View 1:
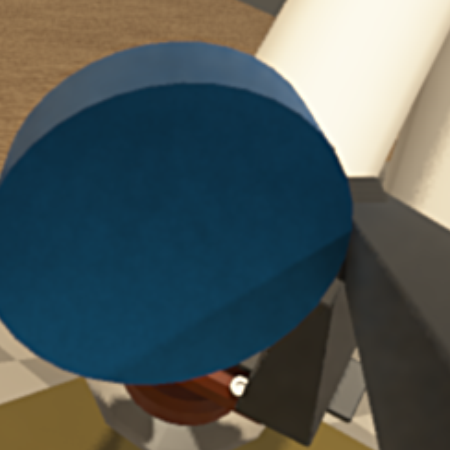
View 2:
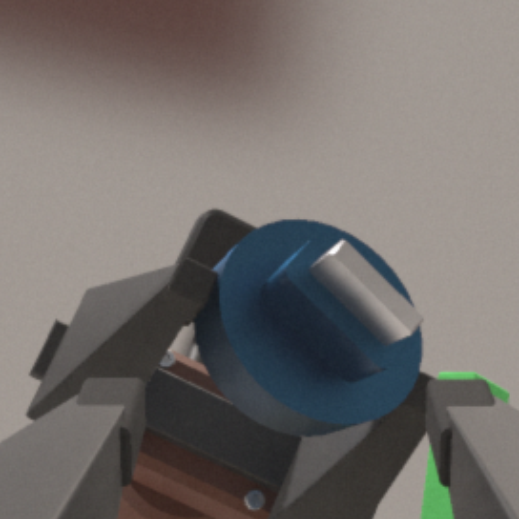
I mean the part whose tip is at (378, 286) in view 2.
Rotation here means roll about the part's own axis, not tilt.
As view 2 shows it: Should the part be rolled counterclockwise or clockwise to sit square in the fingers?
Counterclockwise
